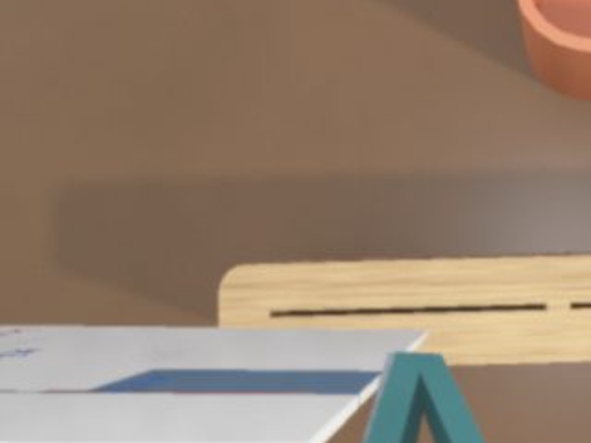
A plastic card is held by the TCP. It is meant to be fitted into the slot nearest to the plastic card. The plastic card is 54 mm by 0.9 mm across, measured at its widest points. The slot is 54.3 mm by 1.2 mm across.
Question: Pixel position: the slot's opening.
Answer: [407, 310]
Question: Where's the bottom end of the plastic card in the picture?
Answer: [220, 331]
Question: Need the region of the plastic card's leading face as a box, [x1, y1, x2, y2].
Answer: [18, 325, 417, 336]
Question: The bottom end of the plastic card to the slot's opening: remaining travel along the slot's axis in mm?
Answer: Hard to tell when looking along the axis: roughly 50 to 73 mm. A look from the side would settle it.
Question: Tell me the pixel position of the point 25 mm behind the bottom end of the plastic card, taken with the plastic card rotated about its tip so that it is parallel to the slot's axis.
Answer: [143, 344]
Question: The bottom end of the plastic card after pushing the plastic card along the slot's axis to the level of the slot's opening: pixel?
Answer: [336, 311]
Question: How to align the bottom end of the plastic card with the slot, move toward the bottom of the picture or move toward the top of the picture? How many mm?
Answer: 0.2 mm up
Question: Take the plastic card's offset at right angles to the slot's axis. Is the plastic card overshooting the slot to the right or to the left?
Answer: left
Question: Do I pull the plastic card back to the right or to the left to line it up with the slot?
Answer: right
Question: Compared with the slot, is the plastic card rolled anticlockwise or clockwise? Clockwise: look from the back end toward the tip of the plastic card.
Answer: Clockwise
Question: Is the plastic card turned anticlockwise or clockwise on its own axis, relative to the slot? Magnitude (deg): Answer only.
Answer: 2 degrees clockwise
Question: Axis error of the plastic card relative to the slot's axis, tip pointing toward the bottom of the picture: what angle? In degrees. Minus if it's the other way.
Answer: -1
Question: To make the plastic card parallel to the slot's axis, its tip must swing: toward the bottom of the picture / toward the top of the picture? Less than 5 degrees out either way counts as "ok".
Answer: ok
